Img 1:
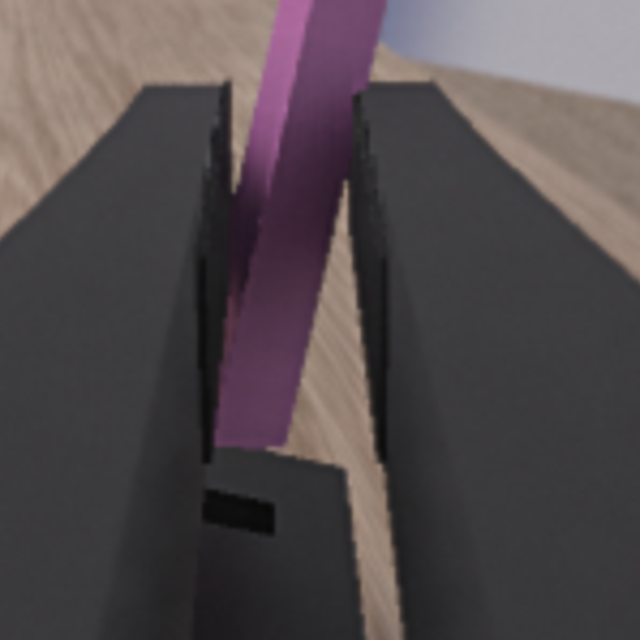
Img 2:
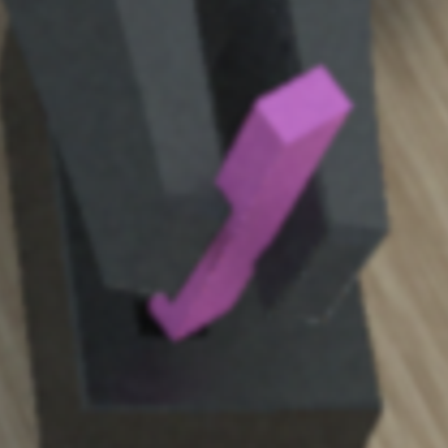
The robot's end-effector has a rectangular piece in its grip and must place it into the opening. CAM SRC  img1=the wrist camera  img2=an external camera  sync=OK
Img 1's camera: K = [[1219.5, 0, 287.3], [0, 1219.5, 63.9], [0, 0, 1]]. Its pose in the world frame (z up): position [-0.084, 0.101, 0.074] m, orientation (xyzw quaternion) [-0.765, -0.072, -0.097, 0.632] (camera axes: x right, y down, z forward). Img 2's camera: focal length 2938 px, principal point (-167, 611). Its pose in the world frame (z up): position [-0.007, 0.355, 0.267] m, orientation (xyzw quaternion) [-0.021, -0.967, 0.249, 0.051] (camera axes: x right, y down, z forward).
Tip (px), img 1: (233, 437)
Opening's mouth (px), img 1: (227, 509)
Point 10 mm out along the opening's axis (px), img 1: (257, 391)
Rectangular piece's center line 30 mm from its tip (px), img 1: (319, 59)
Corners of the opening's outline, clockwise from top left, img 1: (182, 482), (273, 502), (274, 537), (177, 516)
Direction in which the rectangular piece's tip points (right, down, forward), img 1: [-0.22, 0.97, -0.02]
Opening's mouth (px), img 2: (171, 318)
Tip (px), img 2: (190, 306)
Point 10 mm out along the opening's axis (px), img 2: (190, 260)
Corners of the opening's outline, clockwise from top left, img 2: (133, 299), (204, 299), (209, 337), (138, 337)
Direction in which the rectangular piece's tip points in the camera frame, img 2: [-0.11, 0.30, 0.95]
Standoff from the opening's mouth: 4.9 mm
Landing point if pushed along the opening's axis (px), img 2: (181, 333)
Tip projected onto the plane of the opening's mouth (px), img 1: (218, 493)
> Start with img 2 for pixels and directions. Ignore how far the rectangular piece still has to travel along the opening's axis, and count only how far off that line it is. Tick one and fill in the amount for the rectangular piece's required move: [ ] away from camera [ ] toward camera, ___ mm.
Away from camera, 1.5 mm
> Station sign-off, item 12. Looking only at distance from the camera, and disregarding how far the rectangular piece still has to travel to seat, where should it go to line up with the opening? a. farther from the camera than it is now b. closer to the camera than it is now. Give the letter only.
a
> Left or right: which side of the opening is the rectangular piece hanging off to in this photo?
right
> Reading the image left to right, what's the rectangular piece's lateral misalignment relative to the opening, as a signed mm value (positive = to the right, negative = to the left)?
+1.4 mm
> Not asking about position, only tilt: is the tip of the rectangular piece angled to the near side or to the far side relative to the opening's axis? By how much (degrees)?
Far side, 10.7 degrees
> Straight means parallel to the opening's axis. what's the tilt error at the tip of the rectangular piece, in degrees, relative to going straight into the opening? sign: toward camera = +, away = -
-10.7°
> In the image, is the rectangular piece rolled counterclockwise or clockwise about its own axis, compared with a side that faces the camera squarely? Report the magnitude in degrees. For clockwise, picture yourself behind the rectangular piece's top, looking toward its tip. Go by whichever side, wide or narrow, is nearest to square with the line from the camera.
Clockwise, 27.8 degrees
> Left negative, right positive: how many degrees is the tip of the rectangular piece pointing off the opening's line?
-4.8°
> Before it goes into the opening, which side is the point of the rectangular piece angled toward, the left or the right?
It's angled toward the left.
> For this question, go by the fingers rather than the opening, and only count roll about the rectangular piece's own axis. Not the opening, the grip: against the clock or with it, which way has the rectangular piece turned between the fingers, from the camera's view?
against
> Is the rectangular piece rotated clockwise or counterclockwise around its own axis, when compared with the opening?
Counterclockwise
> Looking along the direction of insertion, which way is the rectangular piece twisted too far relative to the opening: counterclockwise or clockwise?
counterclockwise
